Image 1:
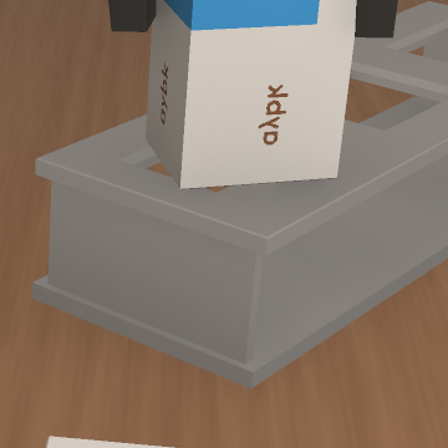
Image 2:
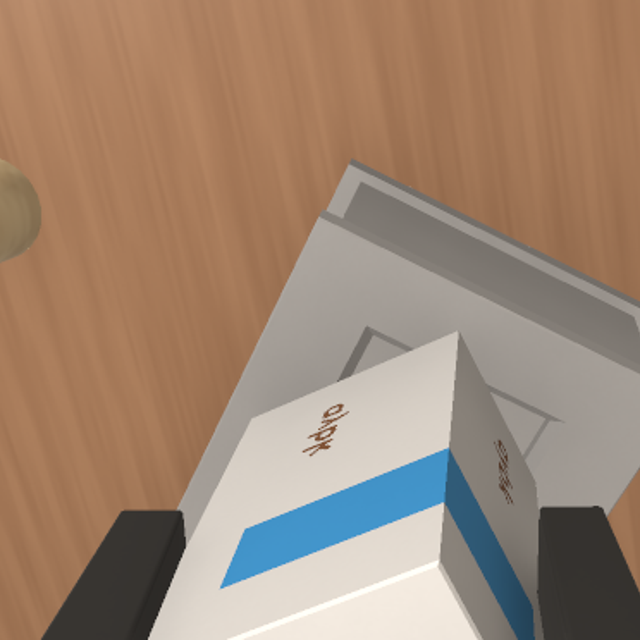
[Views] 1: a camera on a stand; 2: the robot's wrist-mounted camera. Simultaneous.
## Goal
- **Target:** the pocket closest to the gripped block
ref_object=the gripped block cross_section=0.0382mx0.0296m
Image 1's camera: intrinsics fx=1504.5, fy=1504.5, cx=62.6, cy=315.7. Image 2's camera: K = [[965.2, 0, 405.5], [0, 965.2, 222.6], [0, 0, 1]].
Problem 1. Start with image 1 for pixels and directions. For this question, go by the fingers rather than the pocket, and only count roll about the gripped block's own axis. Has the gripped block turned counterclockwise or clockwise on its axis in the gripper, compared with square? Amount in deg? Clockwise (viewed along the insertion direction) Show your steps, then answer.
Across its tip, its midline runs from (162, 164) to (313, 154)
Square in the fingers, that would run from (160, 150) to (319, 168)
So it's rolled about 25° counterclockwise
Answer: counterclockwise, 25°
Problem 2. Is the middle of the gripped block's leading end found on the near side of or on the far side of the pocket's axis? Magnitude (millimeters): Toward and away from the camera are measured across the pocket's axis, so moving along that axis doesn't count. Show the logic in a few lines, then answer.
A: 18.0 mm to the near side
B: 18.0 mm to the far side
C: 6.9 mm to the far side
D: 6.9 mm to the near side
Image 1: tip at (238, 159), pocket at (233, 155)
Image 2: tip at (393, 449), pocket at (406, 479)
Let g be the gap along the axis, d the offset away from image 1's camera, and s the offset to the right in image 1
s ≈ 1.3 mm
In image 1 it looks -0.9 mm out along the axis: 0.93 g + 0.36 d = -0.9
In image 2 it looks -4.4 mm out along the axis: 0.55 g + 0.81 d + 0.2 s = -4.4
Solving: g = 1.7 mm, d = -6.9 mm
Answer: D
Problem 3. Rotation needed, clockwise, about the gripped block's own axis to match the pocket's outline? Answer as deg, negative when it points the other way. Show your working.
Across its tip, its midline runs from (162, 164) to (313, 154)
Matched to the pocket, that would run from (192, 183) to (282, 136)
So it's rolled about 37° clockwise
Answer: -37
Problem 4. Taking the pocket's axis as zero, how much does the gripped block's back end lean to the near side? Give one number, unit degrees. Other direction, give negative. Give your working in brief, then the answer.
Tip at (238, 159)
30 mm back along its center line: (249, 38)
If it were straight, that would be at (250, 37)
The difference has a component of 1.3 px to the near side
At about 1.27 px/mm, that's 1.3 / 1.27 = 1.0 mm
Its back end leans asin(1.0 / 30) = 2° that way, so its tip points to the far side
Answer: 2
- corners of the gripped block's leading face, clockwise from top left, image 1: (145, 140), (292, 130), (336, 179), (179, 190)
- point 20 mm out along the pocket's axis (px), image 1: (241, 76)
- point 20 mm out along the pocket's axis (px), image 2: (394, 553)
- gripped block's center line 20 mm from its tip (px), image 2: (380, 517)
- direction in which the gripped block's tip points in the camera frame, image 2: [0.08, -0.27, 0.96]
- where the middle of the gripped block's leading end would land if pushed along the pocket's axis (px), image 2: (394, 443)
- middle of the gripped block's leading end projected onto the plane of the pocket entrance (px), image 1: (238, 165)
